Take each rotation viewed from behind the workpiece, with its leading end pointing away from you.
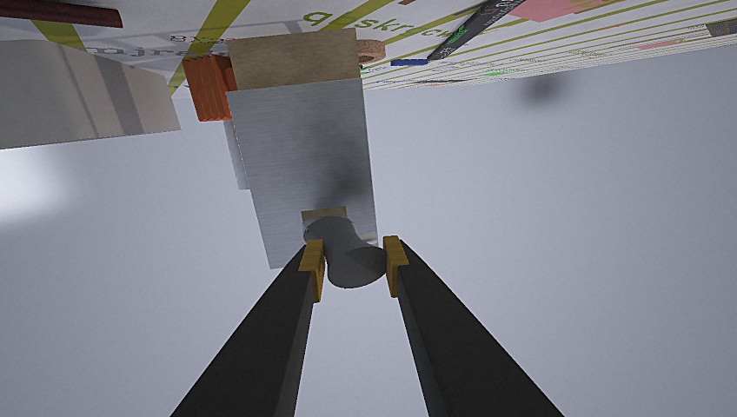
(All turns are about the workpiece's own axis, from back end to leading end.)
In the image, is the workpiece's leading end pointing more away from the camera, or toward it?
Away
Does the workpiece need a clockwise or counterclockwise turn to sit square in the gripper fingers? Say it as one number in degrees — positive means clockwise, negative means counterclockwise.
-2
